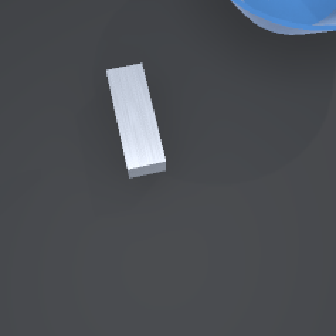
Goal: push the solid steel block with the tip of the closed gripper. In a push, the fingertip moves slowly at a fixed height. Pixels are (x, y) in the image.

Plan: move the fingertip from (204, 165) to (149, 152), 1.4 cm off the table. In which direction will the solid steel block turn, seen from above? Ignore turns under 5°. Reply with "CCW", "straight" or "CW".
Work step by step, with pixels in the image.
In the image, it goes mostly left.
The center of mass is at (135, 120).
The push's line passes below the center of mass.
Pushing left, below the center of mass, turns it clockwise.
Answer: CW
